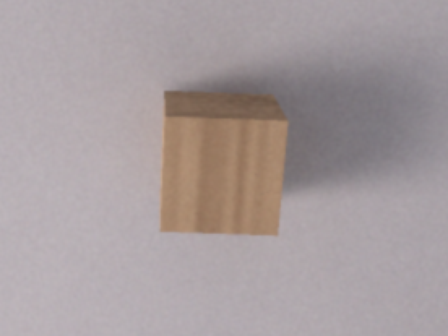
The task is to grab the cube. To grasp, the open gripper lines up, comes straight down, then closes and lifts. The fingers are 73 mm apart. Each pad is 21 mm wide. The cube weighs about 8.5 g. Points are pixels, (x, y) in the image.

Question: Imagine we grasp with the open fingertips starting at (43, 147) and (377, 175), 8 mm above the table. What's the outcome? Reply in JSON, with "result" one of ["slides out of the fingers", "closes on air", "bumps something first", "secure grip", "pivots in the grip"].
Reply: {"result": "secure grip"}
